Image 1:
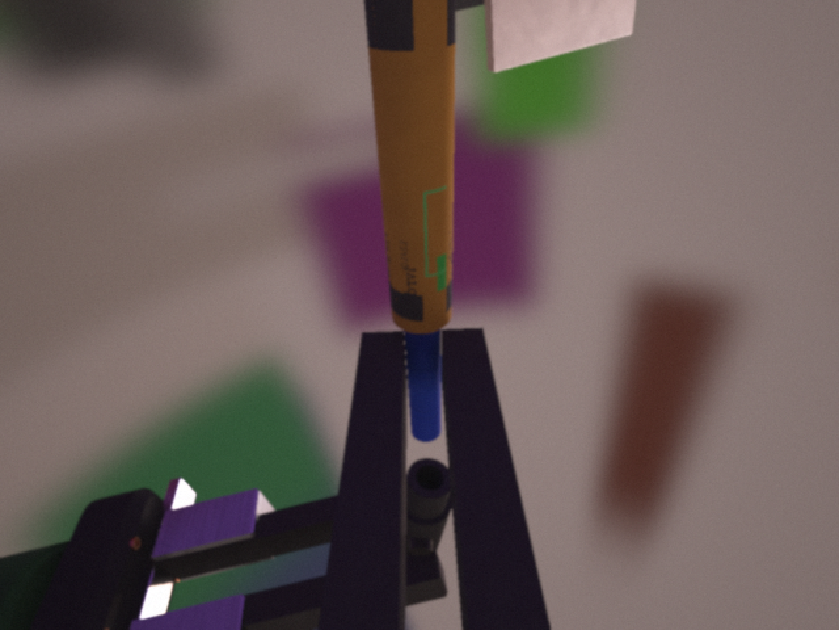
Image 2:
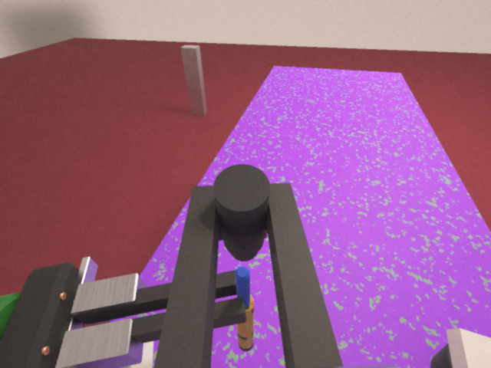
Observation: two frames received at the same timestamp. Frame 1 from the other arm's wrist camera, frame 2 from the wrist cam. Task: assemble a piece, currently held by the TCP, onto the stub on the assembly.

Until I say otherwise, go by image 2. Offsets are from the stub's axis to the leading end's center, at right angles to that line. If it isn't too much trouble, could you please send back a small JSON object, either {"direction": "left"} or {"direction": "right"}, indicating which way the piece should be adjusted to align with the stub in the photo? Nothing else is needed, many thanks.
{"direction": "left"}

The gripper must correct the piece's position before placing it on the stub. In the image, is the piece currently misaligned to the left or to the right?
To the right

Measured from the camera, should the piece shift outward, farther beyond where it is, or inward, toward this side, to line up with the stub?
Inward

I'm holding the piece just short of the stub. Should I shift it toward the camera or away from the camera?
I should shift it toward the camera.

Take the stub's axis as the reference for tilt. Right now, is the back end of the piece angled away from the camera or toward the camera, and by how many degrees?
Toward the camera, 11 degrees

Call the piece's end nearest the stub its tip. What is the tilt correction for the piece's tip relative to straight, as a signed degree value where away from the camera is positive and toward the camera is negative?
-11°
